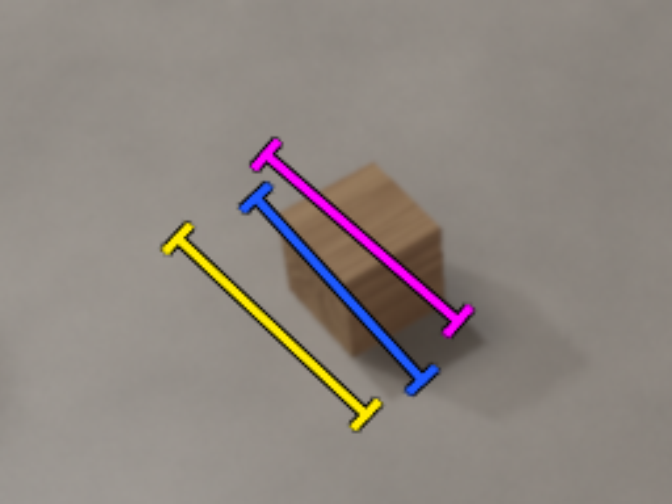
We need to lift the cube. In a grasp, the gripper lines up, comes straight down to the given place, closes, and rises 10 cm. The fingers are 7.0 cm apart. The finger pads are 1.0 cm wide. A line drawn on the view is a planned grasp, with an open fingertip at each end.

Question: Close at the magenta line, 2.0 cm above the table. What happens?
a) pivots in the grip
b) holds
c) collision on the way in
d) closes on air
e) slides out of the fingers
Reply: b
